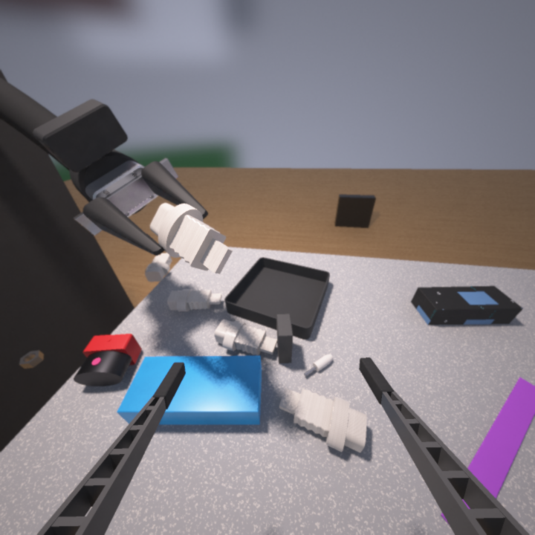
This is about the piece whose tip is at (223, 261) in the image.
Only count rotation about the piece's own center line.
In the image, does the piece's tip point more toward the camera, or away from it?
toward
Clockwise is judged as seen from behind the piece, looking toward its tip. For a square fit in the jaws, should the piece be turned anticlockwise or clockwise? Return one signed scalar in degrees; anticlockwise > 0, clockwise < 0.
27
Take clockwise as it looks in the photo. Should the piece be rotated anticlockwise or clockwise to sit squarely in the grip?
clockwise
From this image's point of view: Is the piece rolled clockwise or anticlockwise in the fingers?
anticlockwise
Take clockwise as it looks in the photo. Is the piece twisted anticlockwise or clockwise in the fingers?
anticlockwise
